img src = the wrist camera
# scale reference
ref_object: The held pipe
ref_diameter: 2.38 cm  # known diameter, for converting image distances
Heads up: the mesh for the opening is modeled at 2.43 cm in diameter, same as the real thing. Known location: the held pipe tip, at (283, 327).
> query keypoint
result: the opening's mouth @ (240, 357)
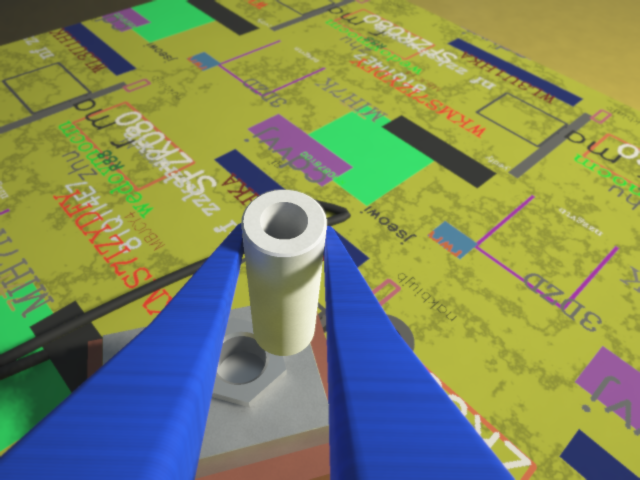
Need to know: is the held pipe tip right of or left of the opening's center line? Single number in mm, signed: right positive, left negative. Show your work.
Lower end at (283, 327), opening at (240, 357)
Gap along the axis ≈ 45.6 mm
Pushed straight in, it lands at (283, 379)
Its miss has a component of 42.0 px right
Scale that way ≈ 2.19 px/mm
Offset = 42.0 / 2.19 = 19.2 mm
Answer: 19.2
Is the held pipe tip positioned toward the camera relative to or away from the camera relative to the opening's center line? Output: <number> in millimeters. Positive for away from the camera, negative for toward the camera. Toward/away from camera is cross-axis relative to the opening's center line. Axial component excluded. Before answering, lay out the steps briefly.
Lower end at (283, 327), opening at (240, 357)
Gap along the axis ≈ 45.6 mm
Pushed straight in, it lands at (283, 379)
Its miss has a component of 26.4 px toward the camera
Scale that way ≈ 2.0 px/mm
Offset = 26.4 / 2.0 = 13.2 mm
Answer: -13.2
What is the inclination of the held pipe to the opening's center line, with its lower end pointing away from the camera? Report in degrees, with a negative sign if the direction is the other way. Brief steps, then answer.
If it were straight, the held pipe would be seen about 31° from end-on
It's seen about 26° from end-on
Its upper end leans 31 - 26 = 5° toward the camera, so its lower end points away from the camera
Answer: 5
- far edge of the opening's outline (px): (239, 334)
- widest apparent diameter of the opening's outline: 53 px
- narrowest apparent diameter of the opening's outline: 46 px
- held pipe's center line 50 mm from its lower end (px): (284, 254)
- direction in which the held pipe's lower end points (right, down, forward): [-0.06, 0.59, 0.81]
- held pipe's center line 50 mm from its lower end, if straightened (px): (283, 242)
